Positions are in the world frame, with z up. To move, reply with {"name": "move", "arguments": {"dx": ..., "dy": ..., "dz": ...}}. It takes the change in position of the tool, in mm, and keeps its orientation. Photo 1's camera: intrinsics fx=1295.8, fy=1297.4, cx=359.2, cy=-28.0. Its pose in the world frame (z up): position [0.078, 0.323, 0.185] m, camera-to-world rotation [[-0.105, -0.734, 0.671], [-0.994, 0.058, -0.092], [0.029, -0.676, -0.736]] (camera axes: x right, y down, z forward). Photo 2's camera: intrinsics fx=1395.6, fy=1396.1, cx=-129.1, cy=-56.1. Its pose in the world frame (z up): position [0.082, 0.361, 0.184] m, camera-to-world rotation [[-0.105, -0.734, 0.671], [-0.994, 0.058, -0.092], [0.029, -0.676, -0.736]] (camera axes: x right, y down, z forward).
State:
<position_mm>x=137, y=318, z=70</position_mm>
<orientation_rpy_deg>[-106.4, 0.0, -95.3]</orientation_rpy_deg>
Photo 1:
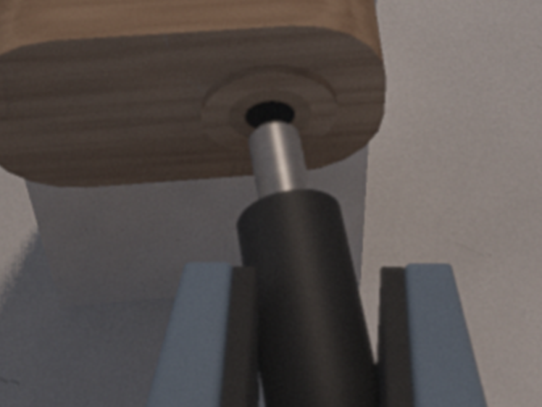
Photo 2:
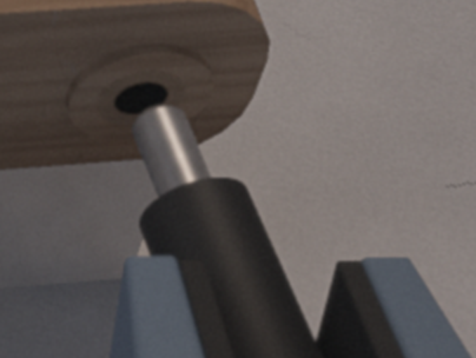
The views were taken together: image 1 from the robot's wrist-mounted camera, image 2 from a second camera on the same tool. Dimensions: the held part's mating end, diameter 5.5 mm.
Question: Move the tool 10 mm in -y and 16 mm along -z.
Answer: {"name": "move", "arguments": {"dx": 0, "dy": -10, "dz": -16}}
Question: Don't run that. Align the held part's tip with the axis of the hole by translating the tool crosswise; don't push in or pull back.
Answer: {"name": "move", "arguments": {"dx": 0, "dy": 0, "dz": -3}}
